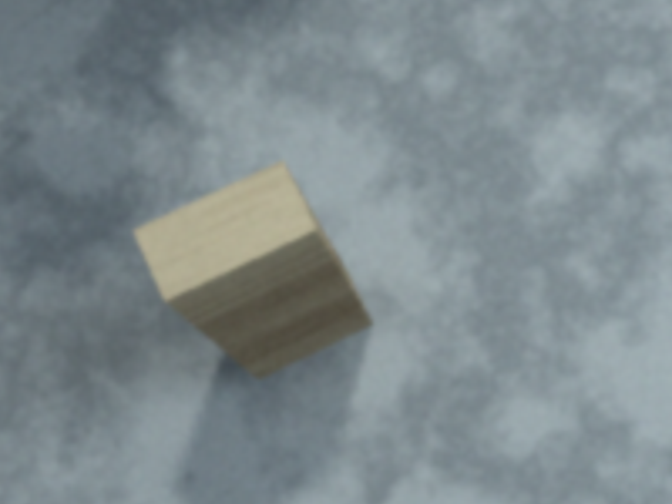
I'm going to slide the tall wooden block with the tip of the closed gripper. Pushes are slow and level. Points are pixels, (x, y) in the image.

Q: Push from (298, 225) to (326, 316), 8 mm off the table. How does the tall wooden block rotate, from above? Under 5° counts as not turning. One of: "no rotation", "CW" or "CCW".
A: CW
